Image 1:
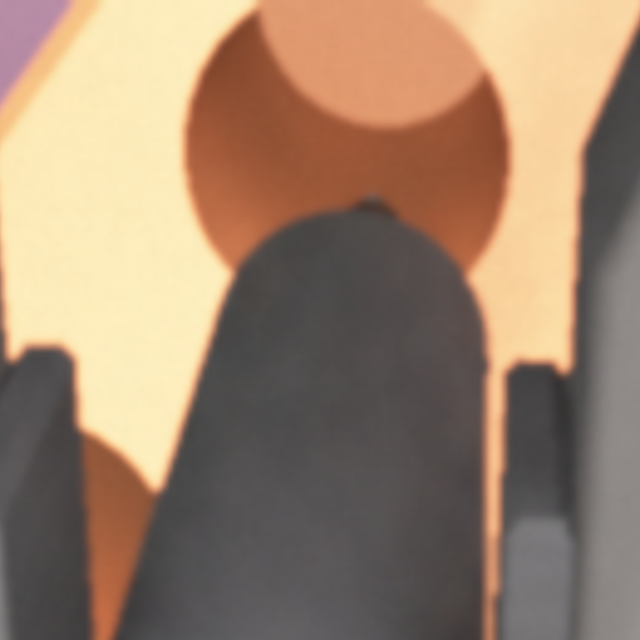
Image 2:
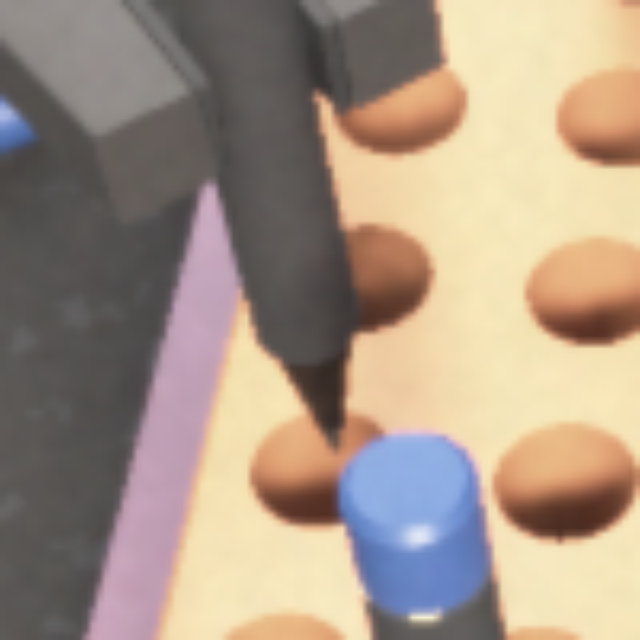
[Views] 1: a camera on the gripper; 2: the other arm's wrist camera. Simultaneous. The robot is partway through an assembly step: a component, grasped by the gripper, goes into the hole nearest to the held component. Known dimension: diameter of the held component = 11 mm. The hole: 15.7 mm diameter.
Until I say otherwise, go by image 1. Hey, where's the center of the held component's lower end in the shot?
(374, 207)

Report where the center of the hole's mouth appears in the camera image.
(346, 161)

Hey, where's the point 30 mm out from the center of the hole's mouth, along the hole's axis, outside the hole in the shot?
(303, 361)

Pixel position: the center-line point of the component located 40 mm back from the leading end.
(323, 527)

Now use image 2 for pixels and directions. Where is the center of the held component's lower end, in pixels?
(336, 448)

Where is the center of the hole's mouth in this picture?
(323, 468)

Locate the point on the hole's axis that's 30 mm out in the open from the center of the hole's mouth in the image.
(281, 295)

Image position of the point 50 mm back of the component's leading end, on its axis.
(264, 137)

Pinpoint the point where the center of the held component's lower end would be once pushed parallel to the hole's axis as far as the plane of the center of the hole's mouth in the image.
(341, 468)

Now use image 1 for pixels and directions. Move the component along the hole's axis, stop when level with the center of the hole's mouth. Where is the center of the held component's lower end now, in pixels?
(378, 186)

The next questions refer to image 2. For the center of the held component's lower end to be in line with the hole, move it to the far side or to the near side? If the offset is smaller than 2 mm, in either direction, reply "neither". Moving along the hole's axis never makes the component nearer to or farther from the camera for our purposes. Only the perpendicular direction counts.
neither

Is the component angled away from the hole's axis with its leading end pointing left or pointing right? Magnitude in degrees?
Left, 0.1°
